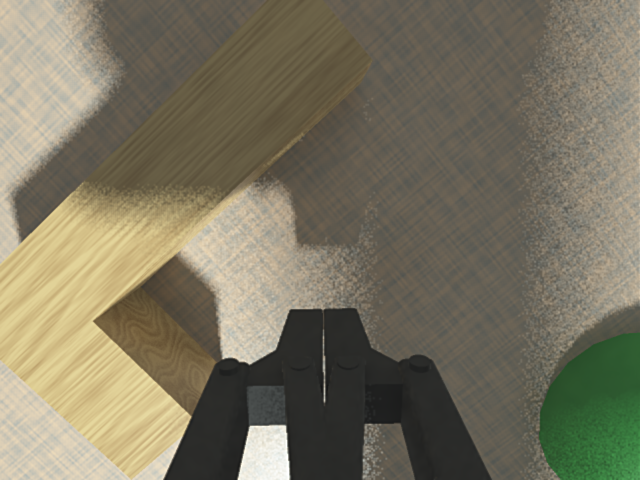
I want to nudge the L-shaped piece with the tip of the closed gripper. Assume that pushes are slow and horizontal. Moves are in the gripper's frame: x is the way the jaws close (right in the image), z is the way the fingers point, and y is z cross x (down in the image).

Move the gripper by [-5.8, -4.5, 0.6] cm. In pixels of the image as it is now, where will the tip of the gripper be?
[99, 164]

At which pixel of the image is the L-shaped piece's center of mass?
[162, 236]

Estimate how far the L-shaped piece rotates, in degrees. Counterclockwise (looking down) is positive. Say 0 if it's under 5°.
28

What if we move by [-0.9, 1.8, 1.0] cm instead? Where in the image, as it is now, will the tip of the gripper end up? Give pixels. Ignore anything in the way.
[296, 361]
